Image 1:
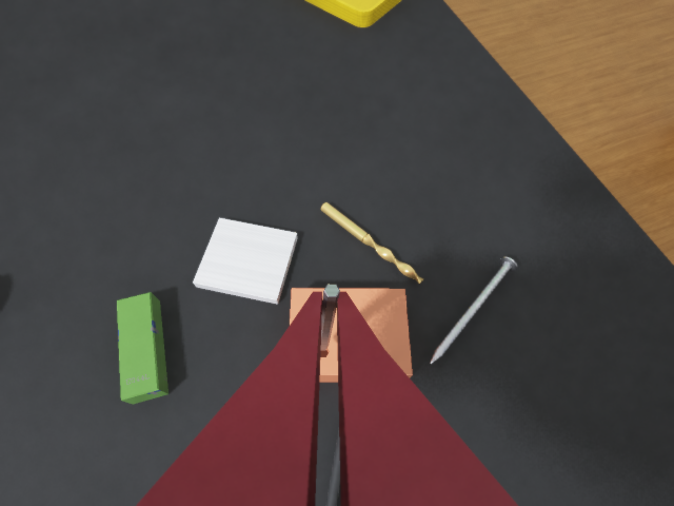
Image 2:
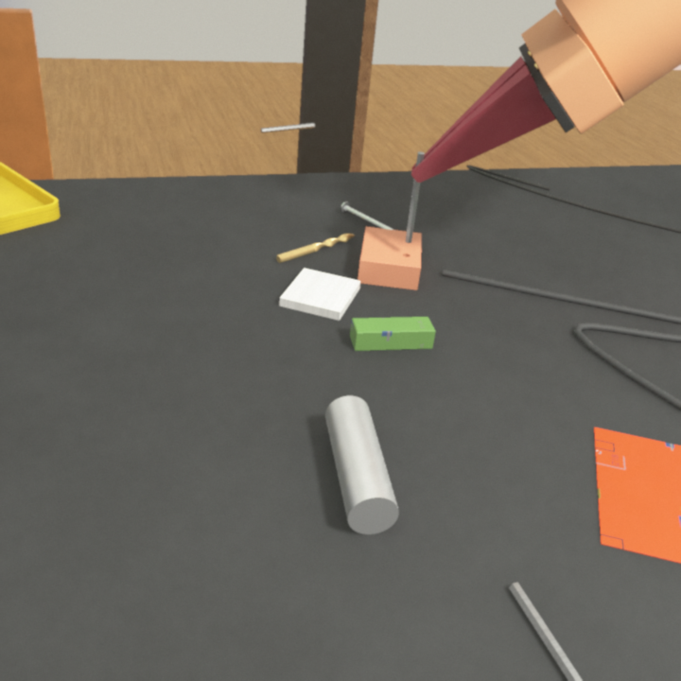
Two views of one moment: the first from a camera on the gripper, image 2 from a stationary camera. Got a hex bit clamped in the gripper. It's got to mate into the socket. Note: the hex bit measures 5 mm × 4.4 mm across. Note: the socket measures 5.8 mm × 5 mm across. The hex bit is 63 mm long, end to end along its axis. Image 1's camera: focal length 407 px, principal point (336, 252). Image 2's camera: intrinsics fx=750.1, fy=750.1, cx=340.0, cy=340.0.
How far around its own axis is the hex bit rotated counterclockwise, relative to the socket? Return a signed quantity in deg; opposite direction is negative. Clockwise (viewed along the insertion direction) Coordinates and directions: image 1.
0.0
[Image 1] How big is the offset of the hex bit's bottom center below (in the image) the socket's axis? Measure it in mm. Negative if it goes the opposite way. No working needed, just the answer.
0
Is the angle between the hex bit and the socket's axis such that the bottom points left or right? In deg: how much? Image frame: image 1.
3.2° left
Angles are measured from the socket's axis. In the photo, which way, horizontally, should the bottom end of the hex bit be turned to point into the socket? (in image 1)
Right
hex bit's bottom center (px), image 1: (322, 345)
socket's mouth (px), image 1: (323, 351)
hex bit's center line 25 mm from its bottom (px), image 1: (325, 328)
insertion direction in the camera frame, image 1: [-0.02, 0.46, 0.89]
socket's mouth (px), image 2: (406, 255)
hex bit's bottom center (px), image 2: (408, 242)
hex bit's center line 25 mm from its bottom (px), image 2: (413, 208)
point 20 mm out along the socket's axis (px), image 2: (410, 229)
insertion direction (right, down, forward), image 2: [-0.09, 0.83, 0.54]
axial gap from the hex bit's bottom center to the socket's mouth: 10 mm
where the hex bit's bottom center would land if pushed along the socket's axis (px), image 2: (406, 255)
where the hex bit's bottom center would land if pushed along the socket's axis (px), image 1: (323, 351)
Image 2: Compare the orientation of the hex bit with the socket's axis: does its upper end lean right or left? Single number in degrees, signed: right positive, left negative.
-0.3
